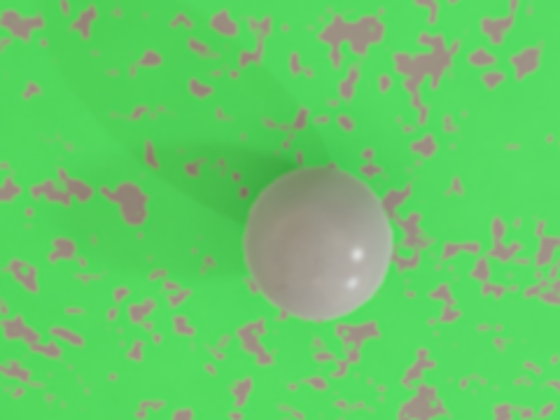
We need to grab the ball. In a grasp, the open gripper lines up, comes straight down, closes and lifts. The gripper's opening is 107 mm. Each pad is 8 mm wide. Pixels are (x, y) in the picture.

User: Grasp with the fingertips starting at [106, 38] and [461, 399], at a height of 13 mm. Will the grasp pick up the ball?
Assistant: Yes
